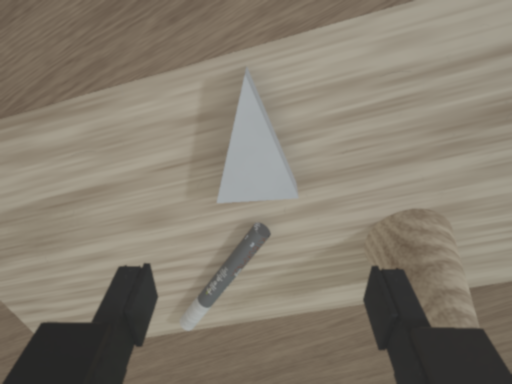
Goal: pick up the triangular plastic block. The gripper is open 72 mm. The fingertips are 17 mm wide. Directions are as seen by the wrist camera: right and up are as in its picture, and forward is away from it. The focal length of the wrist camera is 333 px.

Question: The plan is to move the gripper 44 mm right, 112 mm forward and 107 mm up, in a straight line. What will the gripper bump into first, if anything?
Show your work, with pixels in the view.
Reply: Path of the gripper's tip: (260, 281) to (322, 78)
Height above the table: 135 mm to -17 mm
After 121 mm, a finger hits the triangular plastic block at (250, 120).
Answer: The triangular plastic block
